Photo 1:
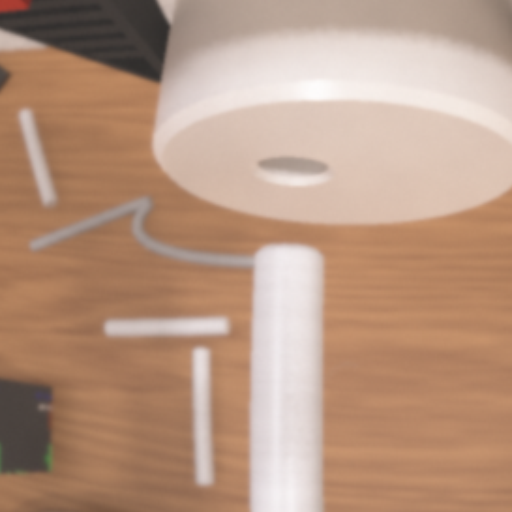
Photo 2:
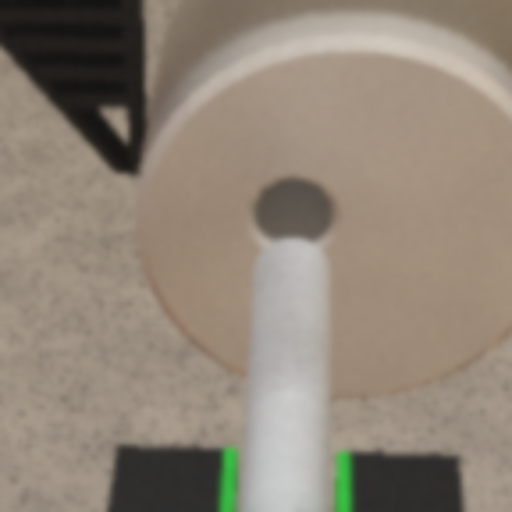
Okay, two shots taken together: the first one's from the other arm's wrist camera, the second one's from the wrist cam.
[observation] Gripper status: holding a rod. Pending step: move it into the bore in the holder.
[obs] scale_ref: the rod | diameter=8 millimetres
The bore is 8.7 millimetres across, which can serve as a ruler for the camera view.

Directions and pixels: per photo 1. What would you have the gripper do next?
It's lined up and straight, so guide it straight in.
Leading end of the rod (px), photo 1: (289, 250)
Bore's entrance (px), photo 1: (292, 172)
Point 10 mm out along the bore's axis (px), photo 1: (289, 252)
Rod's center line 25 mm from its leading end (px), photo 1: (286, 467)
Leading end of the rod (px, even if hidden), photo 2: (292, 267)
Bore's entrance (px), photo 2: (293, 217)
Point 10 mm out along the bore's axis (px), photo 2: (292, 268)
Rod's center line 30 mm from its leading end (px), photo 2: (287, 447)
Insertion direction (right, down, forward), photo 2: [0.07, -0.61, 0.79]
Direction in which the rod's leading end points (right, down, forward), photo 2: [0.07, -0.61, 0.79]
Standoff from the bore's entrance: 9.8 mm
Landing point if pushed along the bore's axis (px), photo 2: (293, 217)
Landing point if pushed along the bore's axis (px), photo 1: (292, 172)
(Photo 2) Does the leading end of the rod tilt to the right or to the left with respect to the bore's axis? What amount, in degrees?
0 degrees
